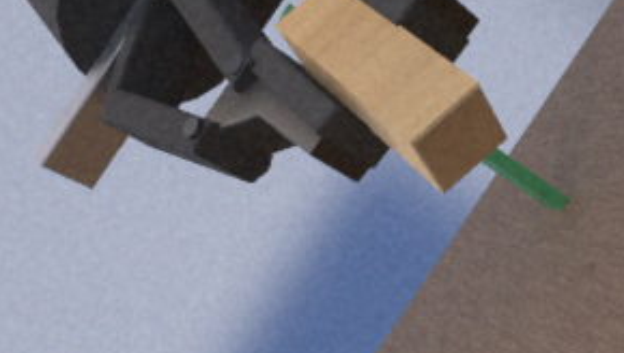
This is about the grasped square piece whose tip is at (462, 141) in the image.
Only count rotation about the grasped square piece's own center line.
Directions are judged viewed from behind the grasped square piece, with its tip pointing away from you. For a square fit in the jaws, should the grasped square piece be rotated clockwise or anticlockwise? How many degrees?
clockwise, 16°

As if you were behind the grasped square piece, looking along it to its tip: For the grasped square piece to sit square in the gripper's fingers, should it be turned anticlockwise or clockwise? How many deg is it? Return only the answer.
clockwise, 16°

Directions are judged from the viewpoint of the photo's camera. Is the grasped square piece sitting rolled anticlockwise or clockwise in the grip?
clockwise
